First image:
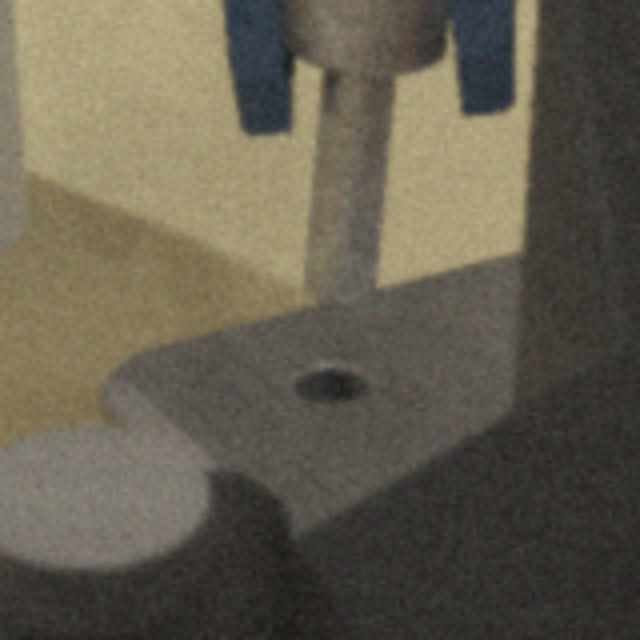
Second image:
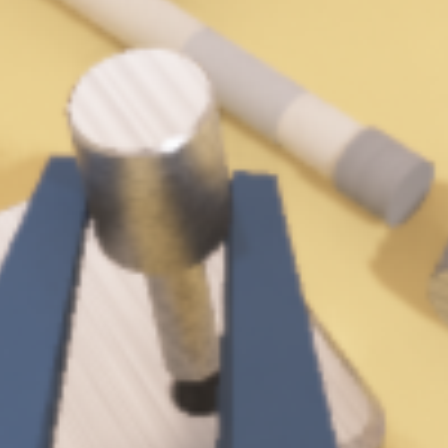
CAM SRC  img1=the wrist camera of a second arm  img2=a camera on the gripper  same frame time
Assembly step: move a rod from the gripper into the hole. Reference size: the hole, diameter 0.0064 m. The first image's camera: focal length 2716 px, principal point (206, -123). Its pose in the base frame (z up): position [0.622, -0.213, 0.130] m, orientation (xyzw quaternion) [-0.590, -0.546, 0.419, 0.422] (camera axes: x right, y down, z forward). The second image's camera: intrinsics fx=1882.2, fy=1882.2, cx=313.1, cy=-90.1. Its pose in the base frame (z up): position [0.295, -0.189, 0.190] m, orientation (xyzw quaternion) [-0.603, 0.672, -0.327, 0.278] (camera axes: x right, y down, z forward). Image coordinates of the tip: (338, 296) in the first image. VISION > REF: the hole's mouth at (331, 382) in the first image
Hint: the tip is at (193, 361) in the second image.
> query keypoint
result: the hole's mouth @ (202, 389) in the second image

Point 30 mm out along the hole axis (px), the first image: (324, 44)
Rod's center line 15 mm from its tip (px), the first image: (354, 128)
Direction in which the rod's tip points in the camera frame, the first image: [-0.07, 0.96, 0.29]
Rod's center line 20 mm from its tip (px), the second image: (167, 235)
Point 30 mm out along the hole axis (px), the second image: (197, 198)
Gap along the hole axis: 7.0 mm
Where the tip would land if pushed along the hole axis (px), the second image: (194, 402)
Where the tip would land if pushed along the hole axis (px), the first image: (340, 372)

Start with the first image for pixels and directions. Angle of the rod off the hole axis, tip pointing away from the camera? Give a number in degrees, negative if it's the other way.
-1

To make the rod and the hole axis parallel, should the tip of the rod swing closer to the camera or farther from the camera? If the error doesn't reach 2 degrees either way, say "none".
none

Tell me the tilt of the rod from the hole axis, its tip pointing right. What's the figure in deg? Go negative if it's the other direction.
-6

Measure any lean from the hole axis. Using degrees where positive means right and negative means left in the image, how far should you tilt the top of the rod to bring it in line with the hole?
-6°

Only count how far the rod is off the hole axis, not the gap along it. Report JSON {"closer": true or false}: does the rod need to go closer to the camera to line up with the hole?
{"closer": true}

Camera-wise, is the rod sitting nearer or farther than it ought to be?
farther

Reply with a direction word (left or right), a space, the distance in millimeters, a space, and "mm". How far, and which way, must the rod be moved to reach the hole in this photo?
left 0.7 mm

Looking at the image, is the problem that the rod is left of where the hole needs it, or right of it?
It's right of it.
